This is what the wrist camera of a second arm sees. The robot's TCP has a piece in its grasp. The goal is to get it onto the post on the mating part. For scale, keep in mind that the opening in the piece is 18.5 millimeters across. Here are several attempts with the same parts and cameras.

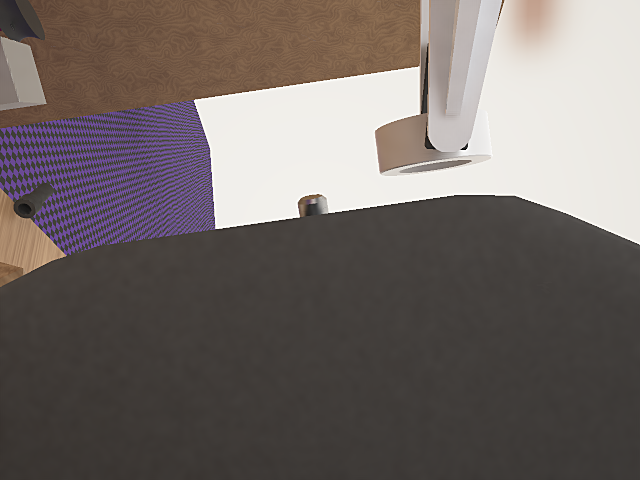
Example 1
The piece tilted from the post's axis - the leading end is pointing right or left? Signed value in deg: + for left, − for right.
0.0
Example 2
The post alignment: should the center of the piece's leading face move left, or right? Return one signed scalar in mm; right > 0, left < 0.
-33
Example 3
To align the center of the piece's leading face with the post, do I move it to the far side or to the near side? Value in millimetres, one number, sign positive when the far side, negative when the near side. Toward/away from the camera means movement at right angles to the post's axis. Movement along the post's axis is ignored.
2
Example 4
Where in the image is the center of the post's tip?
(311, 196)
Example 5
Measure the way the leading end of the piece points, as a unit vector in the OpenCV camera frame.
[0.13, 0.99, 0.02]

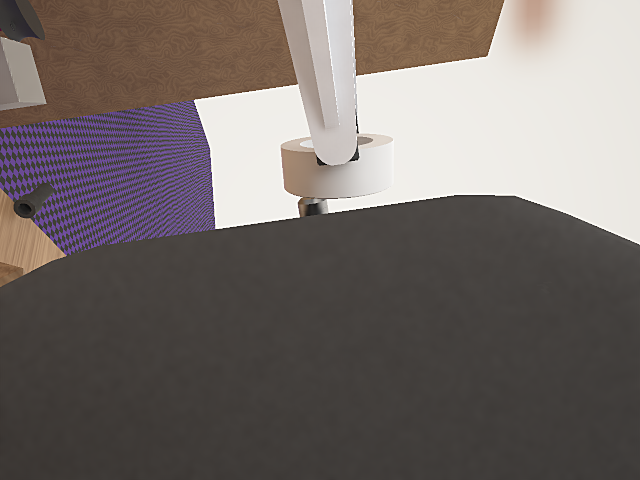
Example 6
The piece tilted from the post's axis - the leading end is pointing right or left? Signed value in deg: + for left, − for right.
5.2
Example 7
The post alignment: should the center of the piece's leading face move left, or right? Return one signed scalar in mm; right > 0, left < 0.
-8
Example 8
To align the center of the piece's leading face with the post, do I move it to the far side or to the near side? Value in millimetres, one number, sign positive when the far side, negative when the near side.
5
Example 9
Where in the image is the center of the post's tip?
(311, 196)
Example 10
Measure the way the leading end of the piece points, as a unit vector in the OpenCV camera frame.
[0.06, 0.94, 0.35]

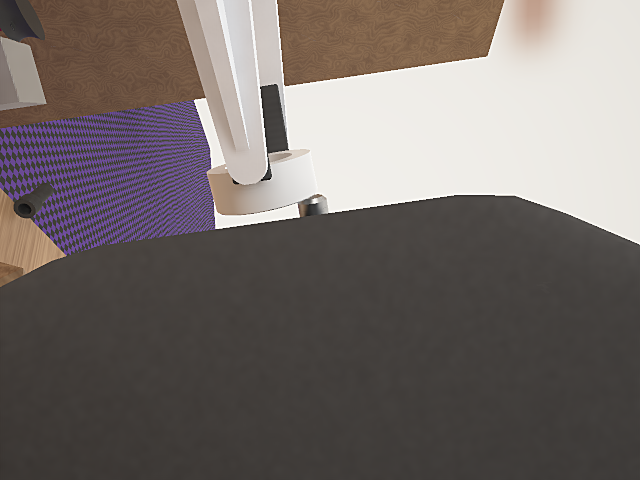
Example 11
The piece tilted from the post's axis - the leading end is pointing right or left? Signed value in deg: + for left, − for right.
-2.1
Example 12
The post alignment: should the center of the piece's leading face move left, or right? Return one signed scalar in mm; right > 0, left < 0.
12
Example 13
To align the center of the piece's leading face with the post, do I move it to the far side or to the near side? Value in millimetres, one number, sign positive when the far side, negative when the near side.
-3
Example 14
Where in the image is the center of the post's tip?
(311, 196)
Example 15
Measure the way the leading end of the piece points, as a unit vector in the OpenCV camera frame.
[0.19, 0.94, 0.29]

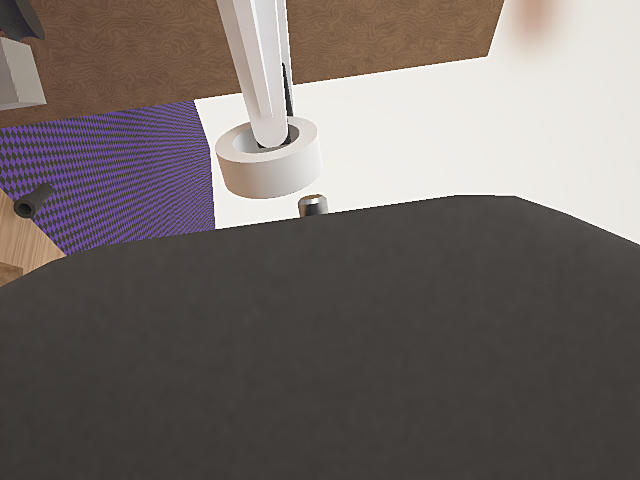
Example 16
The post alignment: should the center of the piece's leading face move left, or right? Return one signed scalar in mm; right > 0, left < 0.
9
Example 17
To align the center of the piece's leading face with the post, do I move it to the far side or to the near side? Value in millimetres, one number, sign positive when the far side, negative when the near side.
-9
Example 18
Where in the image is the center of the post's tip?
(311, 196)
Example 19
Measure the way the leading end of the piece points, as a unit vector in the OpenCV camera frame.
[0.13, 0.79, 0.60]

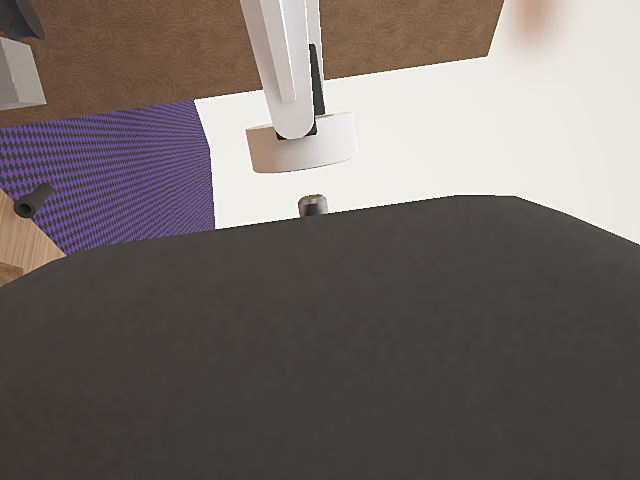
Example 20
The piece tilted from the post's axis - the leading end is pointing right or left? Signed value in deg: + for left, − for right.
0.0
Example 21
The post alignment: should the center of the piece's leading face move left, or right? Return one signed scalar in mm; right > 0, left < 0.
0
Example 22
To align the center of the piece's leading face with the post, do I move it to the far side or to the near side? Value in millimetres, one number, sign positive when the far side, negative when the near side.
0
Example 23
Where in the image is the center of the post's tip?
(311, 196)
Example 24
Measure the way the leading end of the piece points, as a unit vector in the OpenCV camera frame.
[0.15, 0.95, 0.29]

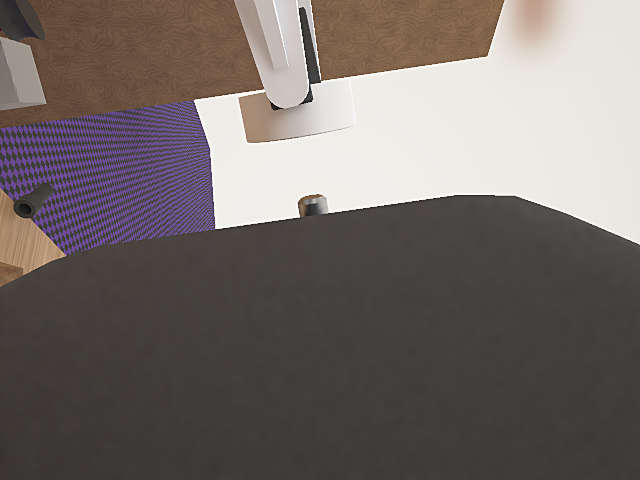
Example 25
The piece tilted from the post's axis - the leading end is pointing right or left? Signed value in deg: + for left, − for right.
-0.1
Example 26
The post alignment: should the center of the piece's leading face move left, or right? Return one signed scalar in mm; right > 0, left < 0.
0
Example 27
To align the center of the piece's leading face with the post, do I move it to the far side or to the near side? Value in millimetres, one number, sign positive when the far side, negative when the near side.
3
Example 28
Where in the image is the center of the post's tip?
(311, 196)
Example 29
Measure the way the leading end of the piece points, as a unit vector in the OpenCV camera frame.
[0.16, 0.95, 0.28]

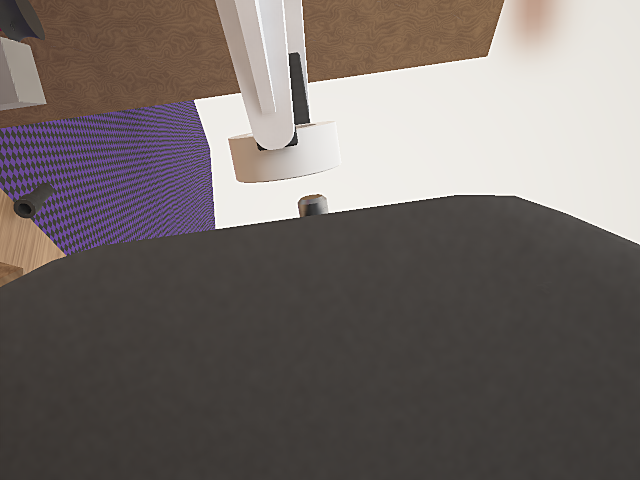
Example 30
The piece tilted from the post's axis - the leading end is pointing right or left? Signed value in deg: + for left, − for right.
0.2
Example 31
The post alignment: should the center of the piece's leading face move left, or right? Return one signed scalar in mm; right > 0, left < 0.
5
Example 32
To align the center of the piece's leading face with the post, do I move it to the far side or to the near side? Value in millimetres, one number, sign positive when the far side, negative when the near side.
0
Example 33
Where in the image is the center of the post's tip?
(311, 196)
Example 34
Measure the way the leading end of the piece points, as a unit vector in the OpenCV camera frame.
[0.15, 0.95, 0.28]

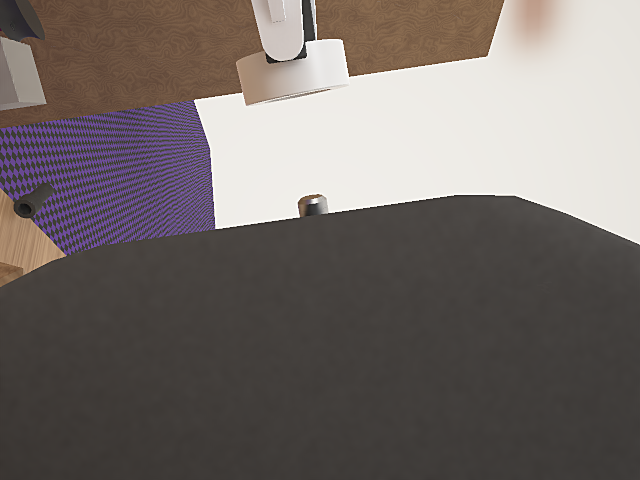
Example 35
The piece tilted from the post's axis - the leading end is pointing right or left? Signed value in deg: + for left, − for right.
-2.2
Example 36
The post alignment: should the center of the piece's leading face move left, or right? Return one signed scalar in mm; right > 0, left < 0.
-1
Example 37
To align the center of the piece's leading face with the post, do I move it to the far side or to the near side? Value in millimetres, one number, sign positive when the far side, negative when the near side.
-5
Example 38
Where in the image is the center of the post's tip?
(311, 196)
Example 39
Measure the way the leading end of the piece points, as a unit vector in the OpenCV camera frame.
[0.19, 0.95, 0.26]
